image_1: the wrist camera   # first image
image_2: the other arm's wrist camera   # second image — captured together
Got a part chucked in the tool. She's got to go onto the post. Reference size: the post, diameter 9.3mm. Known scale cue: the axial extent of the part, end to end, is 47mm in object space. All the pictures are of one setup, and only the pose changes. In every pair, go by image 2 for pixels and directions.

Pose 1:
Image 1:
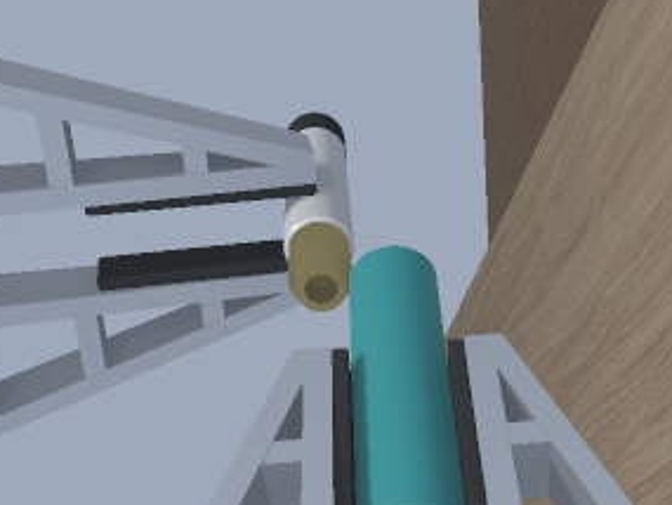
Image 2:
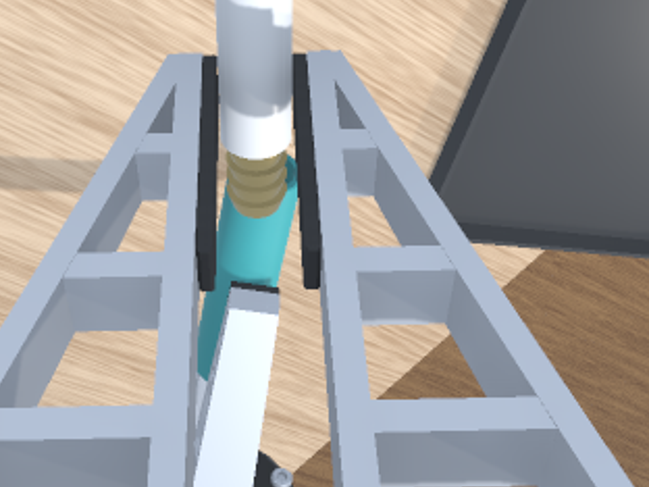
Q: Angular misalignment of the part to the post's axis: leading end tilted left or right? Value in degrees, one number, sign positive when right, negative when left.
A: 9.9

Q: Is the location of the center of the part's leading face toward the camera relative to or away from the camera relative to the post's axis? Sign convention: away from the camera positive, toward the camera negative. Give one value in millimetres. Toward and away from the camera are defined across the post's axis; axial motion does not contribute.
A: 10

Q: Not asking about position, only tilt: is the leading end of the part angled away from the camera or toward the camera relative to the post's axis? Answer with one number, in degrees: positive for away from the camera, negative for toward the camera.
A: 1.6

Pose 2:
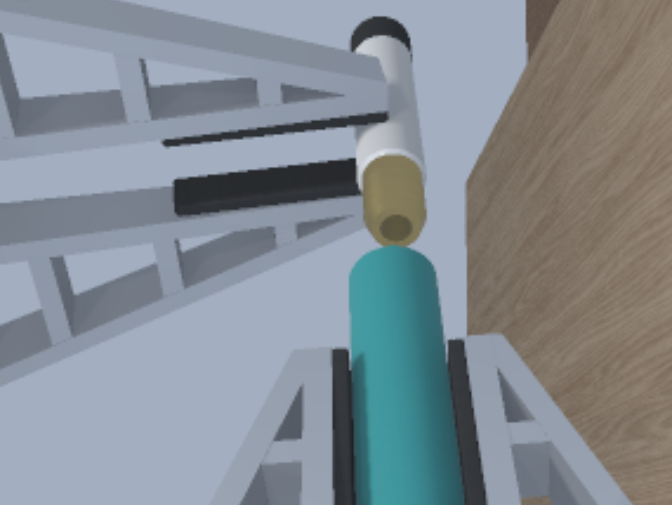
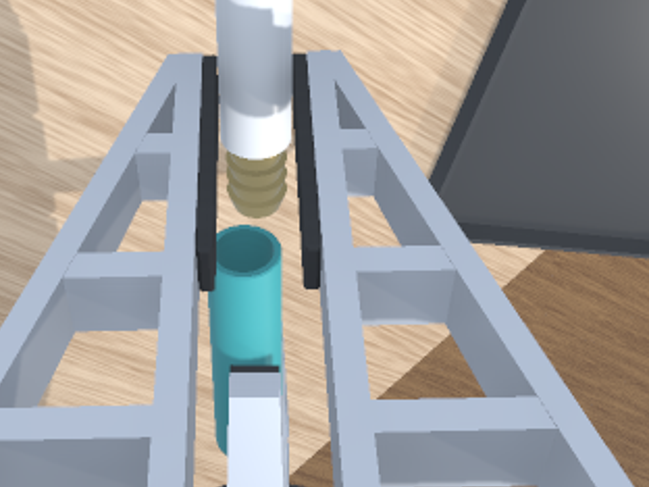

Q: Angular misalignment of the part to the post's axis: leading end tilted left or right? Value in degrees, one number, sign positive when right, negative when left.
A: 0.0

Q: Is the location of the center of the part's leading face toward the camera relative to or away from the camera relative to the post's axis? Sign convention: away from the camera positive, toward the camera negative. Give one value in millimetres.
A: -1

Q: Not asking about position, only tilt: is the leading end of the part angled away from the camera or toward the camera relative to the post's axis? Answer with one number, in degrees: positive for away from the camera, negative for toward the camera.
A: 0.0

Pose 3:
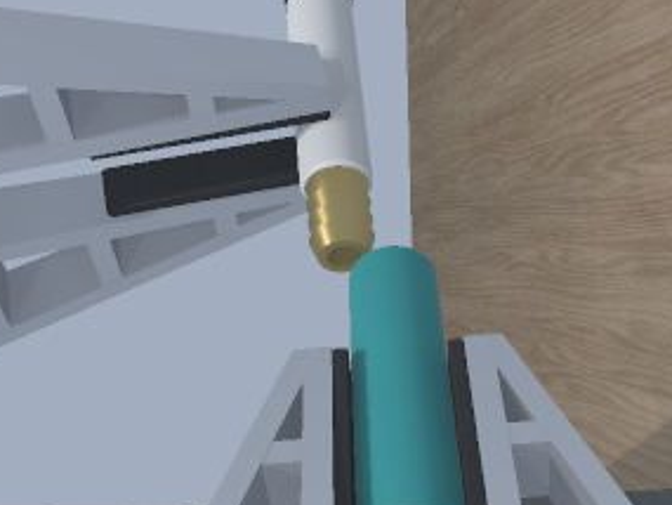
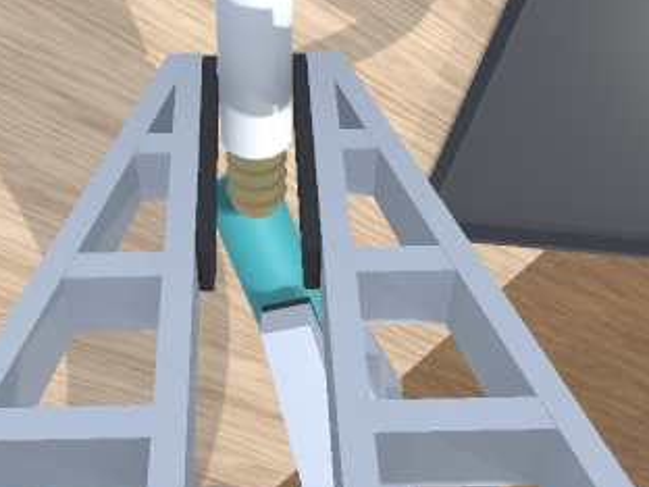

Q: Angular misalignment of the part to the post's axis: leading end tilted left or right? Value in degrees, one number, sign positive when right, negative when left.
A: -16.4

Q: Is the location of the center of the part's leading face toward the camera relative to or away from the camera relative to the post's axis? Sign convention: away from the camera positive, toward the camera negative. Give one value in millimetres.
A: 6

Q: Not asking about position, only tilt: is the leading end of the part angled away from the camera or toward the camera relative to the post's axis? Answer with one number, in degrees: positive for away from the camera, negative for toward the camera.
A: 2.8

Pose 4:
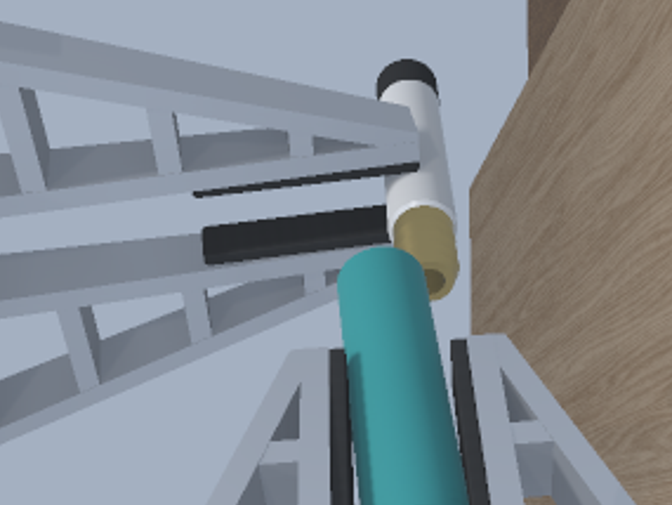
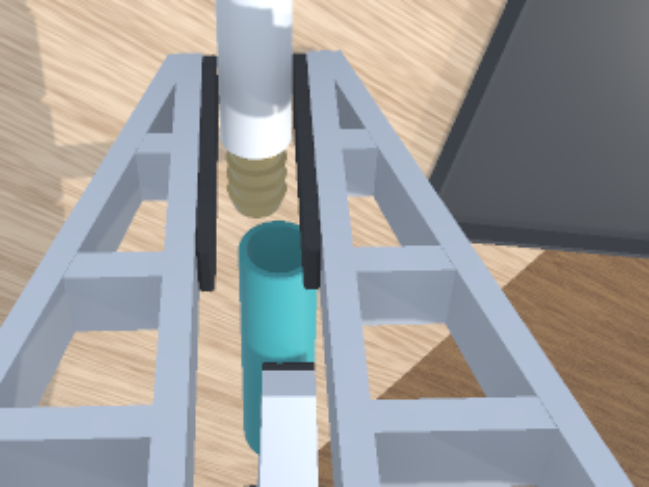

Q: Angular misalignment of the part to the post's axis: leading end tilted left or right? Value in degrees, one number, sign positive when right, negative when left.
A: 0.1

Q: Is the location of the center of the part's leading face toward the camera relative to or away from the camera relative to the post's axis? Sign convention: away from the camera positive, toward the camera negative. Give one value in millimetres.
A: -7

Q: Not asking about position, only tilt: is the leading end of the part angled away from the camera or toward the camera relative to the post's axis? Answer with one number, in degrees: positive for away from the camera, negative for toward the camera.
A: -2.9
